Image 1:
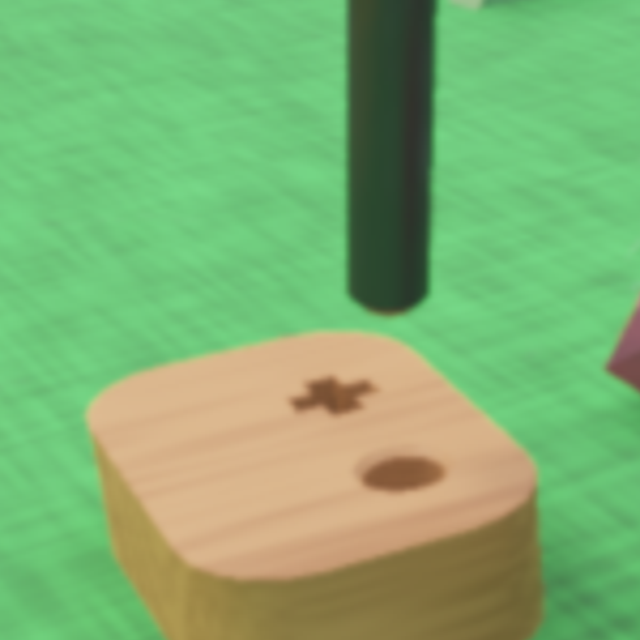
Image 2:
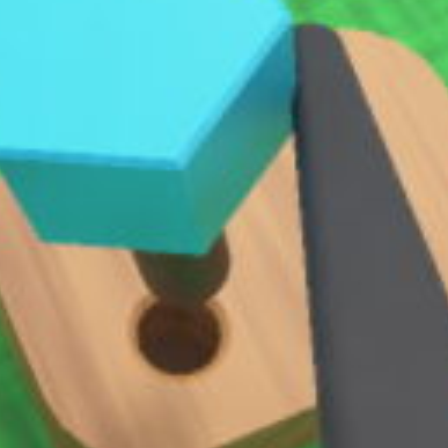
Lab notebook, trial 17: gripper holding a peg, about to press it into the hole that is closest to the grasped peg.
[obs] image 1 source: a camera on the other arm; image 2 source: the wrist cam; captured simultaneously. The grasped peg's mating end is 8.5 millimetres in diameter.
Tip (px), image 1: (387, 303)
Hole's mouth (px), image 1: (403, 467)
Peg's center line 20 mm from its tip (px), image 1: (390, 119)
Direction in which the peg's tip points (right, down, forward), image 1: [-0.09, 0.81, 0.58]
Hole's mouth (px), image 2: (179, 331)
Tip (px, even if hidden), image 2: (186, 266)
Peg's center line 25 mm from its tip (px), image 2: (159, 184)
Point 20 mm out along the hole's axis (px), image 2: (186, 261)
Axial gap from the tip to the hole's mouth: 18.8 mm
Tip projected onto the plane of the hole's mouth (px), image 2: (179, 332)
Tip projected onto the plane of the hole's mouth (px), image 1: (403, 467)
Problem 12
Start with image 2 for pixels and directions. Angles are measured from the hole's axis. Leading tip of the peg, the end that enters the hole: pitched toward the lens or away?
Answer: Away
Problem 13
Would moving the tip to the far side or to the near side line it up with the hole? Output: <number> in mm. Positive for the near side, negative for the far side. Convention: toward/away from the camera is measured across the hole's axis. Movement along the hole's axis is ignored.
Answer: 0.0
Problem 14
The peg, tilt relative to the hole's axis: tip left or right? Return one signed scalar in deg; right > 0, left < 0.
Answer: 6
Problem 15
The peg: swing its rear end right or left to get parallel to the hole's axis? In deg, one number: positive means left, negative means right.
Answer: -6
